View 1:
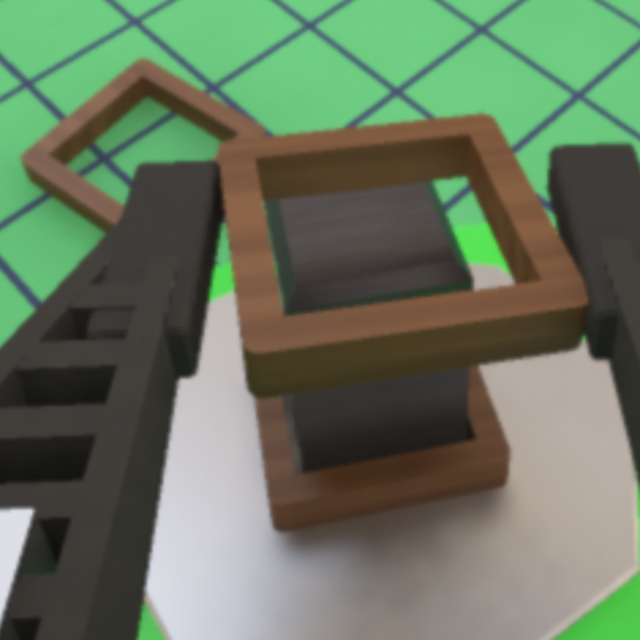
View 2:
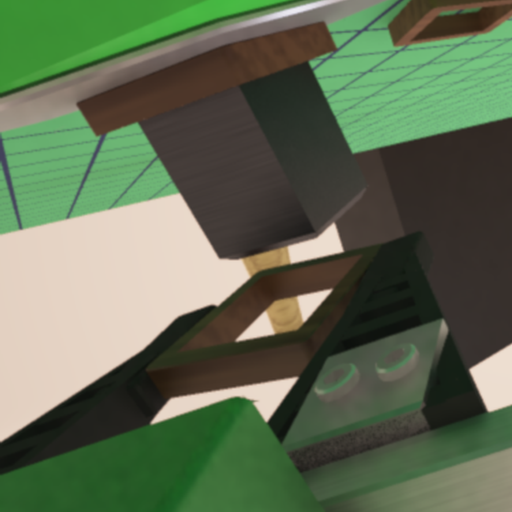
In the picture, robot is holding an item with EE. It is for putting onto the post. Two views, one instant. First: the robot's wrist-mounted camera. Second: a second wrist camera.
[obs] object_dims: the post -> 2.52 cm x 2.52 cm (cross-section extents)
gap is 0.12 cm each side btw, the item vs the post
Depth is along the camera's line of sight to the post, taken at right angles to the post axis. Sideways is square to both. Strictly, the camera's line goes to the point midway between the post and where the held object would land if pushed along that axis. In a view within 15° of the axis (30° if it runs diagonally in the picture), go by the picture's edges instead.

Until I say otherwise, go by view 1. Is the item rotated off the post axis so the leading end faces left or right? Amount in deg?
2° left

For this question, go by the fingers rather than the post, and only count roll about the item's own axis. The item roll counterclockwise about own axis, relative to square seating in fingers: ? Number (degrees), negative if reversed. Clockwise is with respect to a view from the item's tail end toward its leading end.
11

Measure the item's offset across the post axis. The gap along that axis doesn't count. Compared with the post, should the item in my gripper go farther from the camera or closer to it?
It should go farther from the camera.

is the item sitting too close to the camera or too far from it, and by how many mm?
too close to the camera, 17.1 mm

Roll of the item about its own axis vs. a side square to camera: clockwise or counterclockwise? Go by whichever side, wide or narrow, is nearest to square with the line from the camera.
Counterclockwise
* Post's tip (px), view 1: (361, 221)
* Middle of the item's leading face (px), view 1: (386, 259)
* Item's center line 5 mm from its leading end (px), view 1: (387, 228)
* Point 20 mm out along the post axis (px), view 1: (356, 102)
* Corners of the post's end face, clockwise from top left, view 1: (276, 186), (417, 166), (456, 260), (297, 286)
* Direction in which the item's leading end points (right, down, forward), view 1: [-0.02, 0.81, 0.58]
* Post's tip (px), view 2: (302, 227)
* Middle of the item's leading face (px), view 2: (277, 299)
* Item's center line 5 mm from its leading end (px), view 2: (287, 318)
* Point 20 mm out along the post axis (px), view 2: (339, 297)
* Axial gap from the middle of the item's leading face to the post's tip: 8.5 mm
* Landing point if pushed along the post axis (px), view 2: (257, 265)
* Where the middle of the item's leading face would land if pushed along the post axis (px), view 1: (387, 310)

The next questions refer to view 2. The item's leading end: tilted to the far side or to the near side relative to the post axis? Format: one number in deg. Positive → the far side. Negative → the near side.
-1
